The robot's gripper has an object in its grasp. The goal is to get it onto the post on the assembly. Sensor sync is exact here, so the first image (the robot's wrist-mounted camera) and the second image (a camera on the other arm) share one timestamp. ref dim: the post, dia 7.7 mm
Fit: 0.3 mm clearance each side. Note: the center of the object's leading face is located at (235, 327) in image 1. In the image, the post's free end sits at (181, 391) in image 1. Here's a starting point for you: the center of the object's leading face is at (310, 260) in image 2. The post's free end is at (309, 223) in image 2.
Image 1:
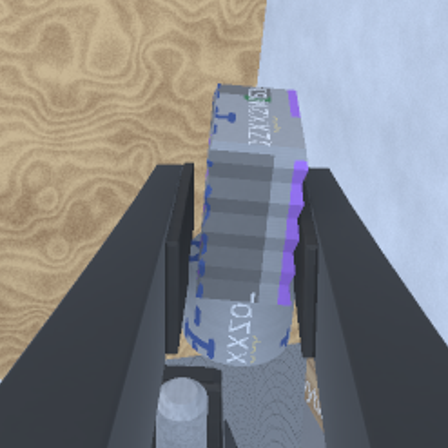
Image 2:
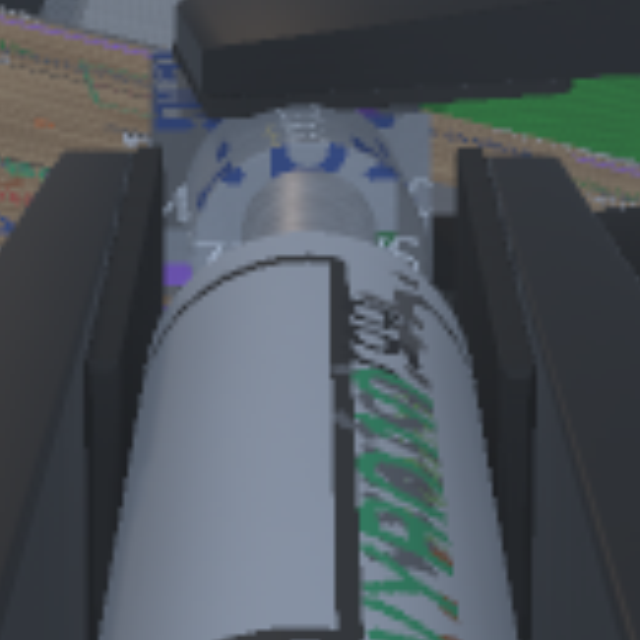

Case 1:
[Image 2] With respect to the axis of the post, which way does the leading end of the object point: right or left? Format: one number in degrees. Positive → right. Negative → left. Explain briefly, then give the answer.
Leading end at (310, 260)
30 mm back along its center line: (273, 125)
If it were straight, that would be at (310, 105)
The difference has a component of 36.7 px left
At about 12.8 px/mm, that's 36.7 / 12.8 = 2.9 mm
Its rear end leans asin(2.9 / 30) = 6° that way, so its leading end points right
Answer: 6
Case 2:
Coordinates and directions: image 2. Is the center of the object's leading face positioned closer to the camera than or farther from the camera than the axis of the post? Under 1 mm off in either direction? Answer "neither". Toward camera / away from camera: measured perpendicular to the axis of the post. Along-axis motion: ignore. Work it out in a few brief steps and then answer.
Image 2: leading end at (310, 260), post at (309, 223)
Image 1: leading end at (235, 327), post at (181, 391)
Let g be the gap along the axis, d the offset away from image 2's camera, and s the offset to the right in image 2
s ≈ 0.1 mm
In image 2 it looks -2.3 mm out along the axis: 0.37 g - 0.93 d = -2.3
In image 1 it looks 7.9 mm out along the axis: 0.66 g - 0.06 d - 0.75 s = 7.9
Solving: g = 12.8 mm, d = 7.6 mm
Answer: Farther
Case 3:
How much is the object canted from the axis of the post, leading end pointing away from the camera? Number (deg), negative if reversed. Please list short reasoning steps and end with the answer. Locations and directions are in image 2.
Leading end at (310, 260)
30 mm back along its center line: (273, 125)
If it were straight, that would be at (310, 105)
The difference has a component of 18.9 px farther from the camera
At about 12.29 px/mm, that's 18.9 / 12.29 = 1.5 mm
Its rear end leans asin(1.5 / 30) = 3° that way, so its leading end points closer to the camera
Answer: -3
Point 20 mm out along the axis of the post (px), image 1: (182, 284)
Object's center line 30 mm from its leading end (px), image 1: (255, 134)
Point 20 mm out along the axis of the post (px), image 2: (309, 108)
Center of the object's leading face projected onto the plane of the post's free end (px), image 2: (310, 348)
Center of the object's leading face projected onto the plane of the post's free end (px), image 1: (232, 394)
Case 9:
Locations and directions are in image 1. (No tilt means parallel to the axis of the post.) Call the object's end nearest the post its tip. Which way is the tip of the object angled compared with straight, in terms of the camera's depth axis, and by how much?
Toward the camera, 5°
